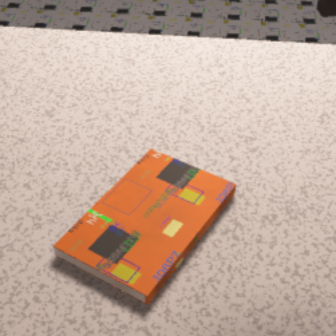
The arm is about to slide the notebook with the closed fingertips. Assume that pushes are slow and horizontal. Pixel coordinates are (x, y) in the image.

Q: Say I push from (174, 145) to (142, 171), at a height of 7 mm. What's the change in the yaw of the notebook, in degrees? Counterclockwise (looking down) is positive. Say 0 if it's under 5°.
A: 14
